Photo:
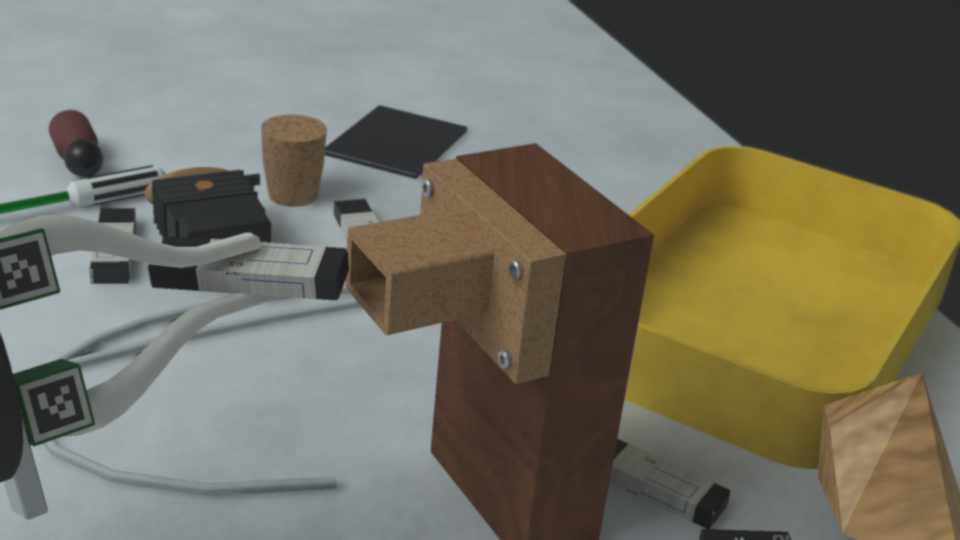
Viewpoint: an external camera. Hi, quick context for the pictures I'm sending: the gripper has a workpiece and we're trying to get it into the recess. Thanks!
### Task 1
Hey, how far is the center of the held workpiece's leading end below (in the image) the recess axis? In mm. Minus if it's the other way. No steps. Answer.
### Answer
-3

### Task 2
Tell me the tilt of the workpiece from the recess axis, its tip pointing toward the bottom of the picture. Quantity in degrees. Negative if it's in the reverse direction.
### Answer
15

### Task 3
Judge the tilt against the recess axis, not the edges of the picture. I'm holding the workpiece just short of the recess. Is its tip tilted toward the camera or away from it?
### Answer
Toward the camera.

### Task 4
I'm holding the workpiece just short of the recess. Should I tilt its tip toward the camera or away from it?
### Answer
Away from the camera.

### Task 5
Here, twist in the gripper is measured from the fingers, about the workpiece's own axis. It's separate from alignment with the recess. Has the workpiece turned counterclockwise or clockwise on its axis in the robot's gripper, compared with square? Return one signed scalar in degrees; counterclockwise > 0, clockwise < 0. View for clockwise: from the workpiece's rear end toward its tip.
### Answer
-23

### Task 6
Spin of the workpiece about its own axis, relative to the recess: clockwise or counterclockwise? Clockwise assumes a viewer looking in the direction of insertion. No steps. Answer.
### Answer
Clockwise

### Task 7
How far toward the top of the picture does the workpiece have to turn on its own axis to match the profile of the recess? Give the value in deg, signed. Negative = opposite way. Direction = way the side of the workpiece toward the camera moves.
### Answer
4
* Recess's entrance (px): (367, 281)
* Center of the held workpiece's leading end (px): (343, 274)
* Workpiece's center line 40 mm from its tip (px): (206, 264)
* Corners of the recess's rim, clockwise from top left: (351, 239), (386, 277), (383, 323), (349, 284)
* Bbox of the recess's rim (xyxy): [349, 239, 386, 323]
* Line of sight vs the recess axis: 67°
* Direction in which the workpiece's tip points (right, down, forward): [0.99, 0.07, -0.09]
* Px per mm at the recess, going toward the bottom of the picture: 3.5
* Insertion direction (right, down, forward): [0.87, -0.18, 0.46]
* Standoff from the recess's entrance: 6 mm
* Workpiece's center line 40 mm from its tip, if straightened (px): (207, 301)
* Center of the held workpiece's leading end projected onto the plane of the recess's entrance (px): (363, 270)
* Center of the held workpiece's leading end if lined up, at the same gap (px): (347, 285)
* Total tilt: 36°
